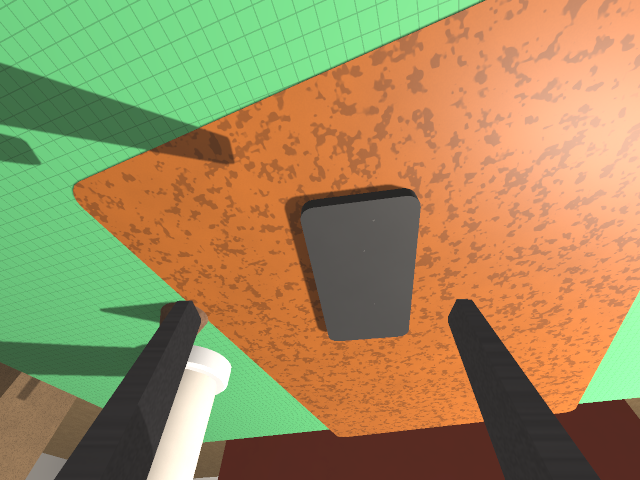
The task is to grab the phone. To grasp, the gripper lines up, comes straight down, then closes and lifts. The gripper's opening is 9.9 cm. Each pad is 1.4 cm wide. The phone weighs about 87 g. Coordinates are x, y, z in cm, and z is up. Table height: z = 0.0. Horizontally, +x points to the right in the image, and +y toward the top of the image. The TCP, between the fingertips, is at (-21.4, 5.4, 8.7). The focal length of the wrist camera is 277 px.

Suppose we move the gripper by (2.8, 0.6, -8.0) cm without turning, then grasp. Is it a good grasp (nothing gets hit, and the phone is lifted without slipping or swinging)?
No
